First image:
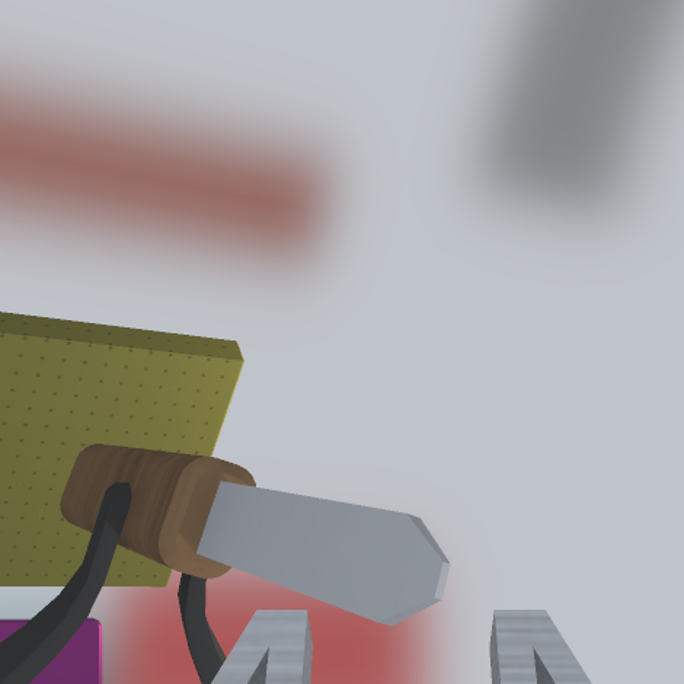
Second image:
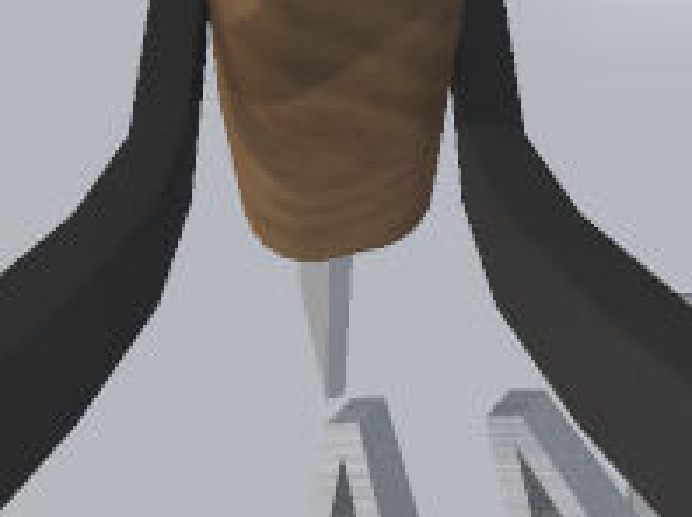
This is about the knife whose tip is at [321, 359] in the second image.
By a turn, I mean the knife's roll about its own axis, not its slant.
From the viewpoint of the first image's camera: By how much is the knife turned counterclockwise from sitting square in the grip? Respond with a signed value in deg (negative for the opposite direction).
-13.5
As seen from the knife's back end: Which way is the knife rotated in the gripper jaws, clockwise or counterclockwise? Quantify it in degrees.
Counterclockwise, 13.5°
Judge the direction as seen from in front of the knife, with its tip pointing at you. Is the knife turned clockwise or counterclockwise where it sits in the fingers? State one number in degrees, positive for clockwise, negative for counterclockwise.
13.5
